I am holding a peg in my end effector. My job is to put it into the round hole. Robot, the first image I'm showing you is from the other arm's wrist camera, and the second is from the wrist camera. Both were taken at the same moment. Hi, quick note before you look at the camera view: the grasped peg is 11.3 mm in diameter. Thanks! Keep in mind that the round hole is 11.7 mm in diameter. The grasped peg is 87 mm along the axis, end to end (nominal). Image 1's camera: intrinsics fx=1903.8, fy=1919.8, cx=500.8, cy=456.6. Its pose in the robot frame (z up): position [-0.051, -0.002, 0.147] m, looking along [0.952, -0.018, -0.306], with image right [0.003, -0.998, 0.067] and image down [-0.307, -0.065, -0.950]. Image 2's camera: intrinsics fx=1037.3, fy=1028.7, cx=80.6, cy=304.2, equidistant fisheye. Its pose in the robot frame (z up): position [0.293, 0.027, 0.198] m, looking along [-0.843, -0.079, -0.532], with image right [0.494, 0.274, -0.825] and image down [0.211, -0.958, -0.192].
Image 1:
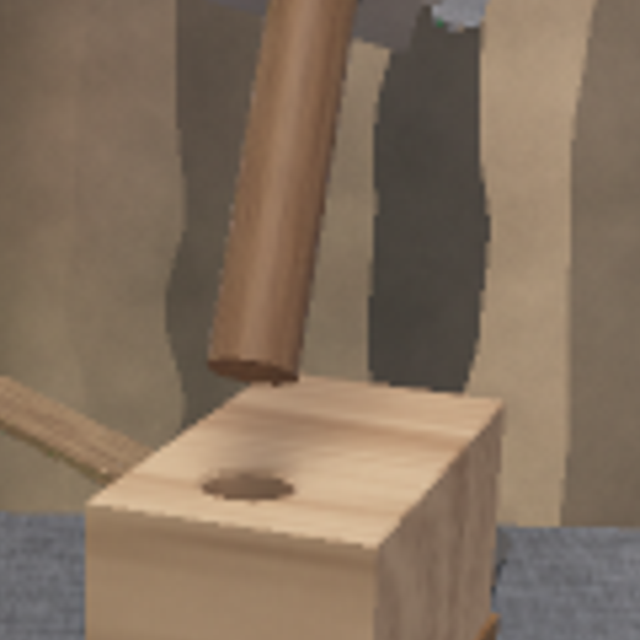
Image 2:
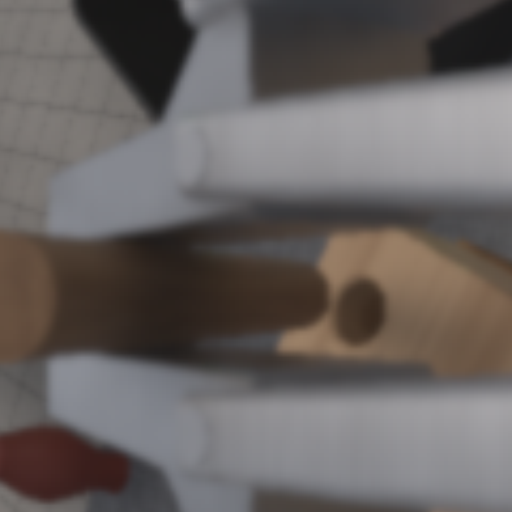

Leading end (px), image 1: x=252, y=372
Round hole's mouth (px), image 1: x=249, y=483
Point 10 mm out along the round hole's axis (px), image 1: x=251, y=406
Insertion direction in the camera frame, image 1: [-0.07, 0.95, 0.31]
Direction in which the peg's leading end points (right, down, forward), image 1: [-0.13, 0.97, -0.23]
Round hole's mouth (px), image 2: x=356, y=312
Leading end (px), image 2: x=297, y=295
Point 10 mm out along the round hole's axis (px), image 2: x=316, y=300
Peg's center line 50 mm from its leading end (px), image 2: x=173, y=295
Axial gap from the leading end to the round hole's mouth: 14.3 mm
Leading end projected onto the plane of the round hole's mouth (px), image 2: x=356, y=312
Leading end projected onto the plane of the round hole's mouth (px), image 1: x=249, y=483

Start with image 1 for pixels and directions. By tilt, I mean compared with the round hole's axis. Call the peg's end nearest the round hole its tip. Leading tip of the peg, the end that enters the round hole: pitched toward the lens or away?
Toward the lens

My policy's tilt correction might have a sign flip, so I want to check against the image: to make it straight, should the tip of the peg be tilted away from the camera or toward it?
The tip should be tilted away from the camera.

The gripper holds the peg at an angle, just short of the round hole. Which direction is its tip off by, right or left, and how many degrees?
Left, 7.4 degrees

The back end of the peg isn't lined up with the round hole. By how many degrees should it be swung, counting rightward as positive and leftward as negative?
-7.4°

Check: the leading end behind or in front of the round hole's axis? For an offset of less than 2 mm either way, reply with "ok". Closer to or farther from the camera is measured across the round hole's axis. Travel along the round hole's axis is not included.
ok

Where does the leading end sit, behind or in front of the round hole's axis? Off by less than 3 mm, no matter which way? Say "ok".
ok
